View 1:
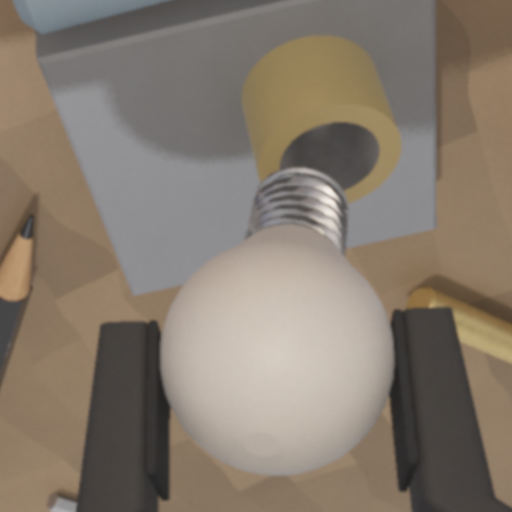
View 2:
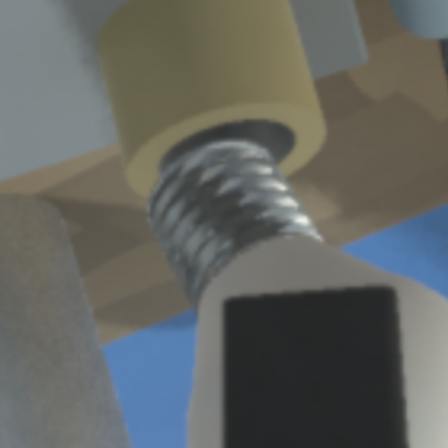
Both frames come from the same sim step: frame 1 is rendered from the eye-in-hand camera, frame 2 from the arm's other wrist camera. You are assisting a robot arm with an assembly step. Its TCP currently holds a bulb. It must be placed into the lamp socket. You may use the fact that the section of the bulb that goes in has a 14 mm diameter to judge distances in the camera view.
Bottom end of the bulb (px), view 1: (301, 205)
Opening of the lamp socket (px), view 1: (329, 160)
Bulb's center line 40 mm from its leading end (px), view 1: (266, 413)
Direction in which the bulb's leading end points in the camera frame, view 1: [0.16, -0.62, 0.77]
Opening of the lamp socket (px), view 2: (227, 155)
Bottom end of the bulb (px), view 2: (209, 189)
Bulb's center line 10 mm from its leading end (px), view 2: (250, 261)
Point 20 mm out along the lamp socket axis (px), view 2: (275, 336)
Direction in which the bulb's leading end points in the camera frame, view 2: [-0.41, -0.71, 0.58]
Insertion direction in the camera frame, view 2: [-0.24, -0.91, 0.34]
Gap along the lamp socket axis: 0.5 cm
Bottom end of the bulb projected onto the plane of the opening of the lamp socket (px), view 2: (196, 140)
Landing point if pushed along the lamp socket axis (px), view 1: (294, 177)
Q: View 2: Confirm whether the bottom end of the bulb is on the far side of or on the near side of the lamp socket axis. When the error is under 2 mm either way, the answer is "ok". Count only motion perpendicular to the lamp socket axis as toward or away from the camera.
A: Near side
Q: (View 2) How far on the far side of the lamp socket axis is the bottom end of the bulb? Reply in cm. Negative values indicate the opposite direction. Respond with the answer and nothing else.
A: -0.5
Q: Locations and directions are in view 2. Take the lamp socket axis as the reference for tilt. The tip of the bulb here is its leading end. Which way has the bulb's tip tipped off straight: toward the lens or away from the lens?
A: Away from the lens, by 17°.
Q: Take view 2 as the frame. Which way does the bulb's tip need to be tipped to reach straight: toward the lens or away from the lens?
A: Toward the lens, by 17°.
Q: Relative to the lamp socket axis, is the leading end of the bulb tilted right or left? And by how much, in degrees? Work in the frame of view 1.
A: Right, 13°
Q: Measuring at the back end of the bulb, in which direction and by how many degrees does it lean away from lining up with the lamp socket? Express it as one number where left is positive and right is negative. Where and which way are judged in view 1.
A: +13°
